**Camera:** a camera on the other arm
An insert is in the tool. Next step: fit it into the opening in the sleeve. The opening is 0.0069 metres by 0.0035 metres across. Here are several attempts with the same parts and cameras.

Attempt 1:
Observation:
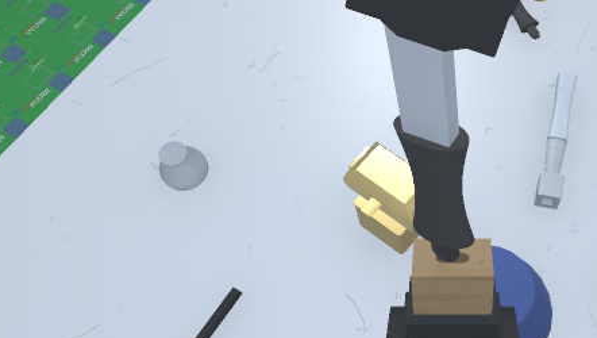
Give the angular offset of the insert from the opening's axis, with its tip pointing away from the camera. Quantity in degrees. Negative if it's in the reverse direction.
19
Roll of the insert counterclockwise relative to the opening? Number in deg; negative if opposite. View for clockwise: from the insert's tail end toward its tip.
-29
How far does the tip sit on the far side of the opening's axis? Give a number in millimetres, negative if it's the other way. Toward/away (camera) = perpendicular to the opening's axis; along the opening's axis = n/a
-2.1
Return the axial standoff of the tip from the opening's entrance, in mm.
1.4 mm

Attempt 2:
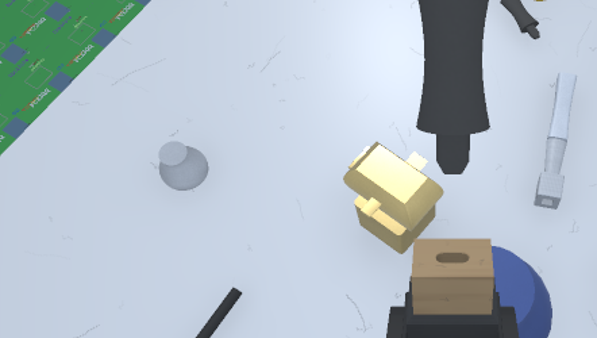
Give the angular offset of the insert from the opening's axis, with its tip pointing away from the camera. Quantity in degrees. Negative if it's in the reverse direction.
0
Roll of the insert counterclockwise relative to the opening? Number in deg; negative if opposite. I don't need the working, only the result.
0
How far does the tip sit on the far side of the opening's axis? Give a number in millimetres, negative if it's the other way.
0.0
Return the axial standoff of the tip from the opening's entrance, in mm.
19.8 mm

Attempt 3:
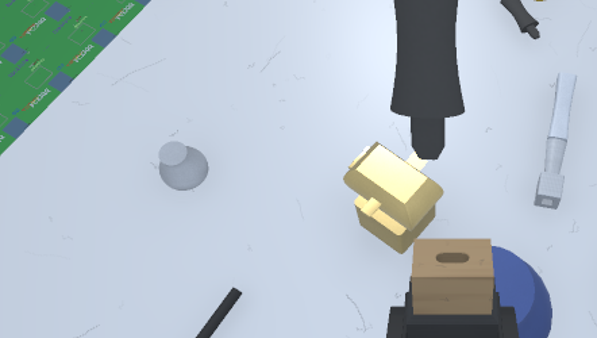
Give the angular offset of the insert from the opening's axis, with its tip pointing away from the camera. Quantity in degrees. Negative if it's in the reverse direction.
0
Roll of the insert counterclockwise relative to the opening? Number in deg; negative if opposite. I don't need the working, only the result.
-4
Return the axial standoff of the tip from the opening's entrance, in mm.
22.8 mm

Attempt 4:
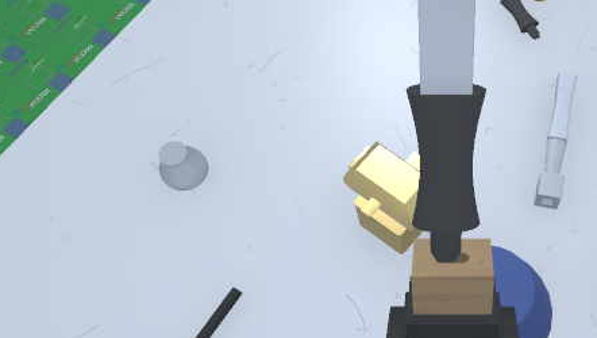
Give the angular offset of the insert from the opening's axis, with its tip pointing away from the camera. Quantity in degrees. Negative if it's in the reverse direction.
0
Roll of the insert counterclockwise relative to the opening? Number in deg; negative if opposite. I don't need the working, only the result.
1
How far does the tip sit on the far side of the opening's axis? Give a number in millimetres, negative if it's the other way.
-4.4
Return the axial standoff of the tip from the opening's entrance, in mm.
2.5 mm

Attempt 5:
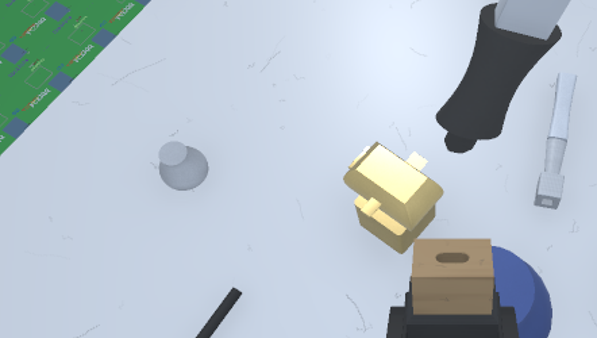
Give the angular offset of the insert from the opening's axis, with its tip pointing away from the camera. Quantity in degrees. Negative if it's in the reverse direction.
30
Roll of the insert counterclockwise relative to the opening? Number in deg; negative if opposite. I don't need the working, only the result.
2
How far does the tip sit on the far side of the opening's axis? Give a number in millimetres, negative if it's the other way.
11.0
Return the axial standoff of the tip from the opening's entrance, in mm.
18.8 mm

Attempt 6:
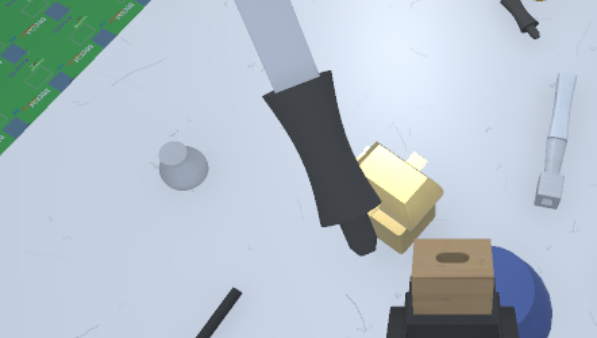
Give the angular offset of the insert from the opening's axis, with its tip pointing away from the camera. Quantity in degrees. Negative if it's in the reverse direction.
-11
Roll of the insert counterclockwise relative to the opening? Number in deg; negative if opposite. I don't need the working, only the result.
20
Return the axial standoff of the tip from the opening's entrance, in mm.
1.7 mm

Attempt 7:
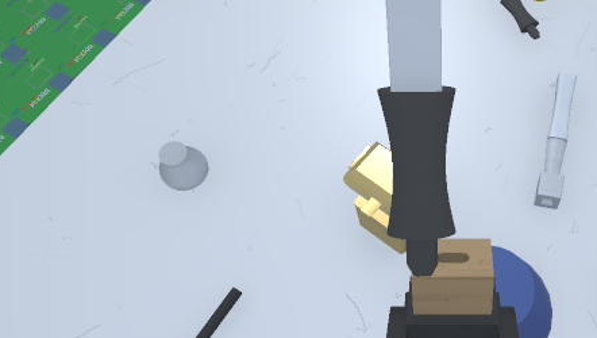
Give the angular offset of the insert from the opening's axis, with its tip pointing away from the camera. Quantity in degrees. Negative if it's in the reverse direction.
-10
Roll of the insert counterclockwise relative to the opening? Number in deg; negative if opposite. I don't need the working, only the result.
2
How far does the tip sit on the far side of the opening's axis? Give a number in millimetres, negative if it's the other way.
-8.6
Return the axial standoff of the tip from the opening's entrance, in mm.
2.4 mm

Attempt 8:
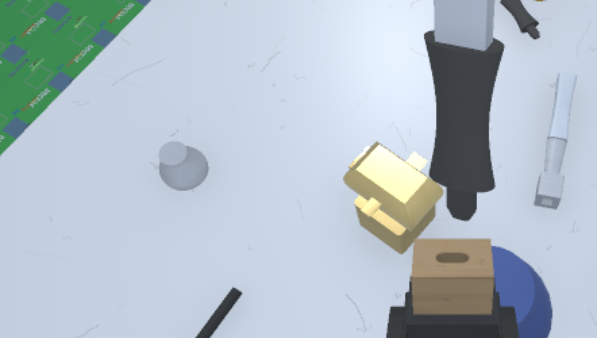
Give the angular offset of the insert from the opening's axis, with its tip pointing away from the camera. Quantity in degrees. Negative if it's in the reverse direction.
7
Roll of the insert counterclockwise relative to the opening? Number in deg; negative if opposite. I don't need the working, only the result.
-23
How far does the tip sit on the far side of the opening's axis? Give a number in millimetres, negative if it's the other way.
-0.7
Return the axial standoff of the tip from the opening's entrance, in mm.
10.4 mm
